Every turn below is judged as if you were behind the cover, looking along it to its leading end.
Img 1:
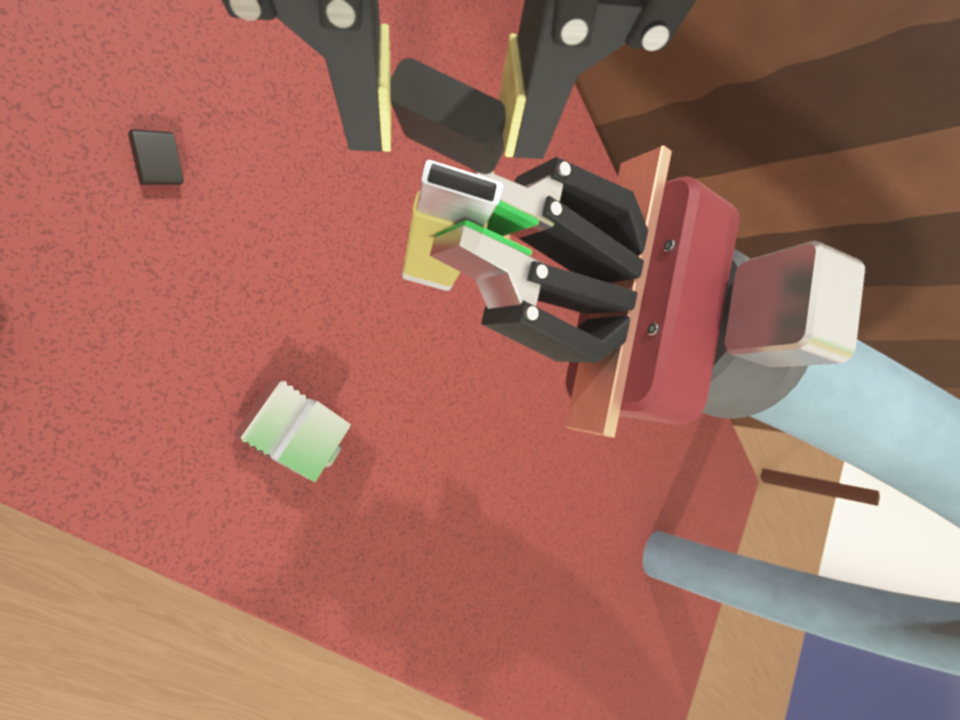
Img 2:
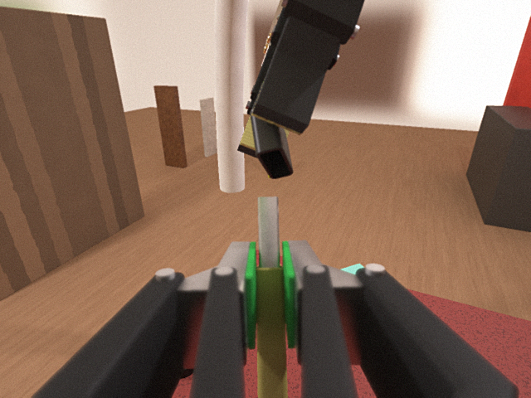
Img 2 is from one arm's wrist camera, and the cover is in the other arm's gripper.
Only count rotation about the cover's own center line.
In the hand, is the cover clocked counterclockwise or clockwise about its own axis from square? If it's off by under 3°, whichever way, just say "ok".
clockwise
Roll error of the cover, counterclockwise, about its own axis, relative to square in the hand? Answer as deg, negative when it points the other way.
-27
